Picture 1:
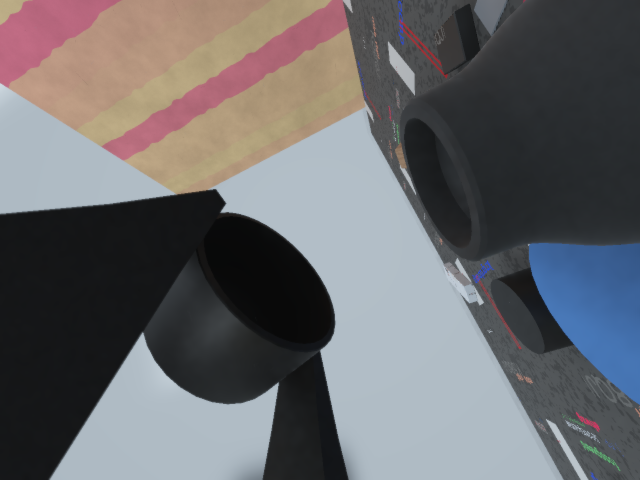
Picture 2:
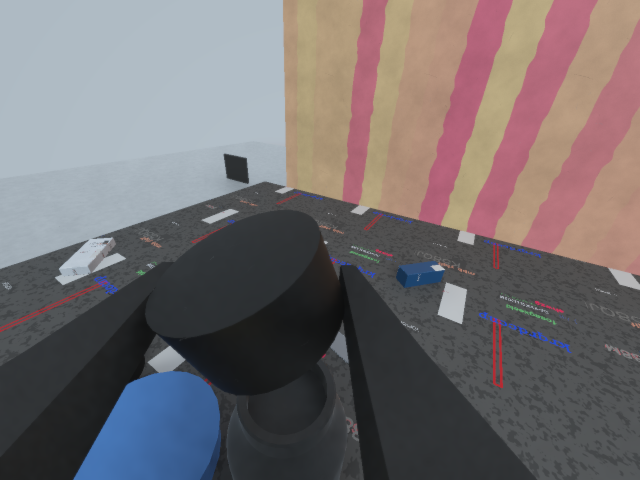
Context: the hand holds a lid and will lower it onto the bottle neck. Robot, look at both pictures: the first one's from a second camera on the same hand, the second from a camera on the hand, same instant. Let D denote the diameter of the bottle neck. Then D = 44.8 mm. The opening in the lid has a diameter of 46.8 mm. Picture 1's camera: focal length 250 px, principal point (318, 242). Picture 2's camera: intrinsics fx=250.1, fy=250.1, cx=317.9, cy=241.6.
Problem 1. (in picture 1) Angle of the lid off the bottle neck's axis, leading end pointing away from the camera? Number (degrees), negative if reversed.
-7

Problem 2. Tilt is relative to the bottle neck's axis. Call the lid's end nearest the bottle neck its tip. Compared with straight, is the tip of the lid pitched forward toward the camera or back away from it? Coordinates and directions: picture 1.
The tip is pitched forward toward the camera.

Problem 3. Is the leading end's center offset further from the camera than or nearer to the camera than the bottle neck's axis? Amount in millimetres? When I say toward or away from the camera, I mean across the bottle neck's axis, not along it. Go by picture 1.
Nearer, 1.6 mm

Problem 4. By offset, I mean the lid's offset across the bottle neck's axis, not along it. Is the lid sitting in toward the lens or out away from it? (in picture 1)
in

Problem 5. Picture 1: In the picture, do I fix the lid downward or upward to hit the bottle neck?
Fix it upward in the picture.

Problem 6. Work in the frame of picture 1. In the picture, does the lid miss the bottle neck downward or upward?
It misses downward in the picture.
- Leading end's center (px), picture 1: (276, 272)
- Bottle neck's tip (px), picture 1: (432, 185)
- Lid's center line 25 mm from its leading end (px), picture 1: (229, 318)
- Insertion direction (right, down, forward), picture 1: [0.90, -0.39, -0.20]
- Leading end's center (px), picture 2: (272, 315)
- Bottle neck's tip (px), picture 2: (287, 388)
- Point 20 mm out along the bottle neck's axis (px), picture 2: (286, 360)
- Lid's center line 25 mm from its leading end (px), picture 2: (237, 261)
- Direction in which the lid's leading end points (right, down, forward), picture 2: [0.31, 0.78, 0.54]
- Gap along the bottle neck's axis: 50.4 mm
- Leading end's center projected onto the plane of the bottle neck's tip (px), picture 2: (278, 397)
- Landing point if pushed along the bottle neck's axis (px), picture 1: (442, 203)

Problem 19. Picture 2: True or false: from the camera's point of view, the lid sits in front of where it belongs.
True

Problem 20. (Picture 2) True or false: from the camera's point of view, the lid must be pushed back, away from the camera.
True

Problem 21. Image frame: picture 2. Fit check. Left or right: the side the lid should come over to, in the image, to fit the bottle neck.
Right
